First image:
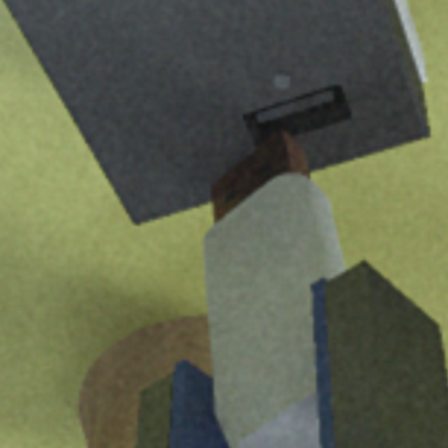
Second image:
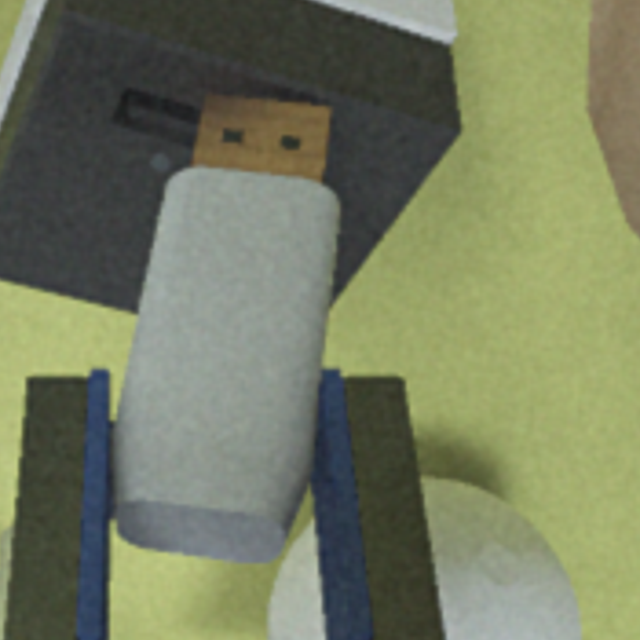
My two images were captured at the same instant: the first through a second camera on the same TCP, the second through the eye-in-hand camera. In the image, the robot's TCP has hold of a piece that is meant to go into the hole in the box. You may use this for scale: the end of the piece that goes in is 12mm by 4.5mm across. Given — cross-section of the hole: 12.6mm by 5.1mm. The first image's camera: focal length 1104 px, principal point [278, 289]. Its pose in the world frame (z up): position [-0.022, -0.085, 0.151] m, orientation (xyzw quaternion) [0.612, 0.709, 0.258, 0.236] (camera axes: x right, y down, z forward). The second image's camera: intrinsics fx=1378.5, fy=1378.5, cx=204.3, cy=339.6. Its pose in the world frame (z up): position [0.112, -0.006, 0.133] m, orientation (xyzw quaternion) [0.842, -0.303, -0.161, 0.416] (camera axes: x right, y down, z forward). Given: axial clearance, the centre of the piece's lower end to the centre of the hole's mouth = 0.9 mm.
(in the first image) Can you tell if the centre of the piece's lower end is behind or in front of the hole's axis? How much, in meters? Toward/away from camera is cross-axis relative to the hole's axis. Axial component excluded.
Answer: 0.0072 m behind

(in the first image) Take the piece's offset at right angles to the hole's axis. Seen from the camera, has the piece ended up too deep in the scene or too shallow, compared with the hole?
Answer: Too deep

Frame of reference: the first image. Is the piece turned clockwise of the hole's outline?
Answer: No.

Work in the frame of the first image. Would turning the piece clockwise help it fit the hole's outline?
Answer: Yes.

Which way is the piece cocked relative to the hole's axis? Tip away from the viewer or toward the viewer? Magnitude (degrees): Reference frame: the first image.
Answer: 3° away

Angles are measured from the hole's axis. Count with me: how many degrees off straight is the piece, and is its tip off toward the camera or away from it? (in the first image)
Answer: 3 degrees, away from the camera.

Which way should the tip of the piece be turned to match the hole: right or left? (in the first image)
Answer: Right

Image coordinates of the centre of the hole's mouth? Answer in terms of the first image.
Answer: [297, 116]

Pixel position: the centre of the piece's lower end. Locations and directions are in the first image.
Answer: [256, 168]

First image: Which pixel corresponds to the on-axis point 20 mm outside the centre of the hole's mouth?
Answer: [296, 216]

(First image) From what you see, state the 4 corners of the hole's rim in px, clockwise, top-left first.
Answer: [241, 114], [340, 82], [354, 118], [256, 148]

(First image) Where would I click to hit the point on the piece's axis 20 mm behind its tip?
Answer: [272, 264]

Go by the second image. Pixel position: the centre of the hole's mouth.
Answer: [179, 123]

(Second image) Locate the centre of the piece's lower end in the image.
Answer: [267, 116]

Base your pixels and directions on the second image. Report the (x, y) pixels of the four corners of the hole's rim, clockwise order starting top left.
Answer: [125, 86], [250, 123], [230, 158], [108, 123]

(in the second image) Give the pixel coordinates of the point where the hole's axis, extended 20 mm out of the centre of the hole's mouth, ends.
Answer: [172, 283]

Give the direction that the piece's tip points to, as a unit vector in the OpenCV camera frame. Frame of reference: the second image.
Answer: [0.14, -0.76, 0.63]

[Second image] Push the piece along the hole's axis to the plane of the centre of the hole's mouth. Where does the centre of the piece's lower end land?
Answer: [267, 110]

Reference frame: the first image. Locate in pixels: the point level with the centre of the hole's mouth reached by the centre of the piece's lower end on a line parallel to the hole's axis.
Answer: [257, 164]

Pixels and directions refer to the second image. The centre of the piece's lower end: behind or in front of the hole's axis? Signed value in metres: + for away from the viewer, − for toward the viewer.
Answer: -0.0019

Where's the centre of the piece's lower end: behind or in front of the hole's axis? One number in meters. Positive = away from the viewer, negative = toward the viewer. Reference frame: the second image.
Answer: -0.0019
